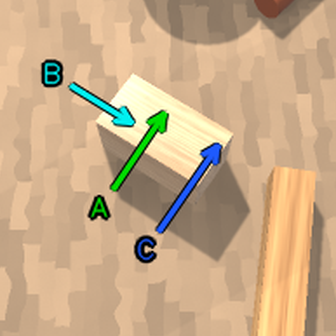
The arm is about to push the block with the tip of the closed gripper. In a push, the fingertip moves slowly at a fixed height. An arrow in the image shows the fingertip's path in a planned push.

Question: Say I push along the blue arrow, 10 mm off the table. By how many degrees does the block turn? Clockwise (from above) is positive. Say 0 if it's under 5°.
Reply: -51
